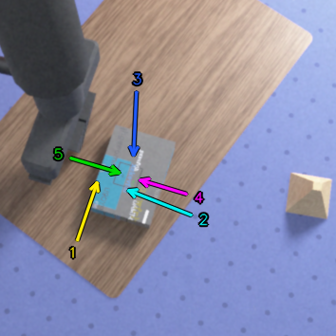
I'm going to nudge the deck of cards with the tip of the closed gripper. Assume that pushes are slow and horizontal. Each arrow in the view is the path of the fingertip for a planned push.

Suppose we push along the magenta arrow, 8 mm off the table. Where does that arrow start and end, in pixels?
From (186, 193) to (140, 180)

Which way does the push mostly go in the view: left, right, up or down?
left

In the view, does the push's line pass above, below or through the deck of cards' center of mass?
Through it

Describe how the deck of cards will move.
It slides along with almost no turn.
